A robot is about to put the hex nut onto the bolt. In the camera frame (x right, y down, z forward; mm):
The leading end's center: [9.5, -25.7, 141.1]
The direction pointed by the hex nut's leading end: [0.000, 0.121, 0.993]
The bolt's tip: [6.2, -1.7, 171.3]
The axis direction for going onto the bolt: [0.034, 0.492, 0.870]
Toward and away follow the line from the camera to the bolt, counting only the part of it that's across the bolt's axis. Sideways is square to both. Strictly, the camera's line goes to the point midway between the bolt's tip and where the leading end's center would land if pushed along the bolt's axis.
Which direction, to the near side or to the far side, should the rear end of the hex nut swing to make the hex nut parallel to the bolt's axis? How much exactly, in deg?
far side, 22.5°

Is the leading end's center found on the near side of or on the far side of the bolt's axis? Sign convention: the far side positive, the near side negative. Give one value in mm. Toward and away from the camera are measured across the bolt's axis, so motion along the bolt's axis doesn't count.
6.2

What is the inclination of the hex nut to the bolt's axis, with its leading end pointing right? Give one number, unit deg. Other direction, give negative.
-2.6

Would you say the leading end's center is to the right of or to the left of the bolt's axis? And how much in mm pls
right, 4.3 mm
